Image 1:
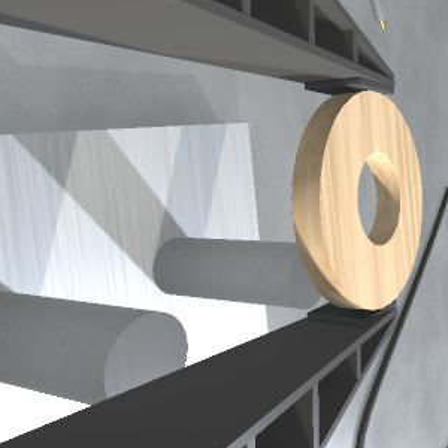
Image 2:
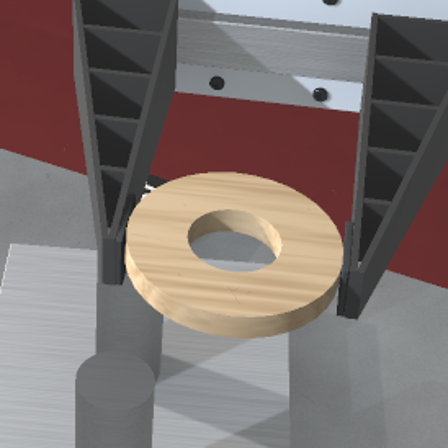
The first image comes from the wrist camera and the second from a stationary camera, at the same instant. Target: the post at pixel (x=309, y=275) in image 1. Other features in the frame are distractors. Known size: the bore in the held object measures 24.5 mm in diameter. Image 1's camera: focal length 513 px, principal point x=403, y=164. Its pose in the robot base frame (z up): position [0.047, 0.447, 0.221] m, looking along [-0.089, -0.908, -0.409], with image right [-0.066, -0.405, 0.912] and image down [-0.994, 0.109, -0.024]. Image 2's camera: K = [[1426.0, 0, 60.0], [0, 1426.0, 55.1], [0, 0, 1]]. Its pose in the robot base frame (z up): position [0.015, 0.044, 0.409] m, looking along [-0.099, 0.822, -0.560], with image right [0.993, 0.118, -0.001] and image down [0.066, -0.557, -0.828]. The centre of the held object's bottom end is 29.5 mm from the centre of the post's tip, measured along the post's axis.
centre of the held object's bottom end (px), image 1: x=355, y=199
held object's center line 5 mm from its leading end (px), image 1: x=371, y=198
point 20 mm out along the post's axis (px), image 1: x=363, y=280
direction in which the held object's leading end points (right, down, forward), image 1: [-0.91, 0.05, 0.42]
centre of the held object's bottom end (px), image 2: x=231, y=261
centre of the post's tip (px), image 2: x=115, y=380
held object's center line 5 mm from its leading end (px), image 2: x=233, y=247
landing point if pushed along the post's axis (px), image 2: x=224, y=342
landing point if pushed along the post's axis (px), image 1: x=267, y=198

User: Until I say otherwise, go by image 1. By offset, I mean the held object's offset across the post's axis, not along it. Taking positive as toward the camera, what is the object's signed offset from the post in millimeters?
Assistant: +24 mm

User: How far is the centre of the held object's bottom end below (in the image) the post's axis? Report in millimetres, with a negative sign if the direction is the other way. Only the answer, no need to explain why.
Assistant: -23

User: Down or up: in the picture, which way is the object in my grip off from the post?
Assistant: up

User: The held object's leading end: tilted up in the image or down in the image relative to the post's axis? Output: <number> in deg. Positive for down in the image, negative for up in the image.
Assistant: 1

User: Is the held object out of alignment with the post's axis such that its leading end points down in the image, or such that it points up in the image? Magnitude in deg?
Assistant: down, 1°

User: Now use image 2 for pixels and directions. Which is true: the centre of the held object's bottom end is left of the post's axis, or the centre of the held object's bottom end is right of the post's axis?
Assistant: right
